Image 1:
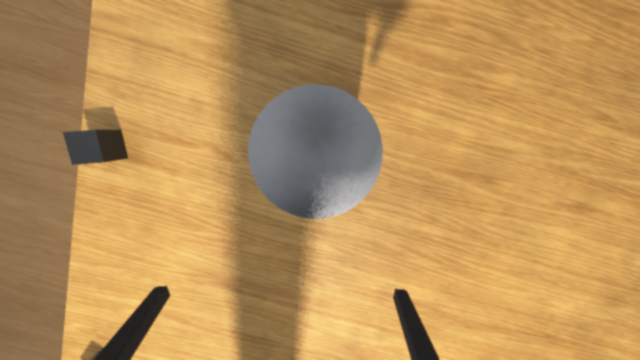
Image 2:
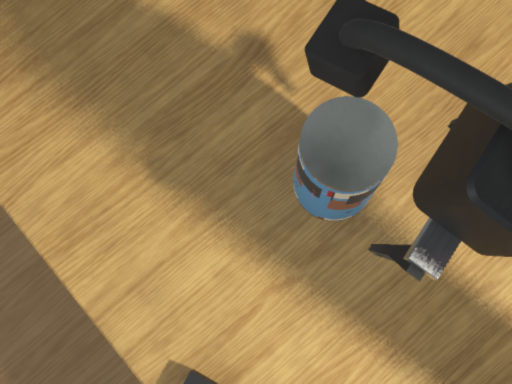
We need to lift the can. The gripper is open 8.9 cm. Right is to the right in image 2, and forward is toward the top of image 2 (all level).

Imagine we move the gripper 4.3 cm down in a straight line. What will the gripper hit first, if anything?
Nothing
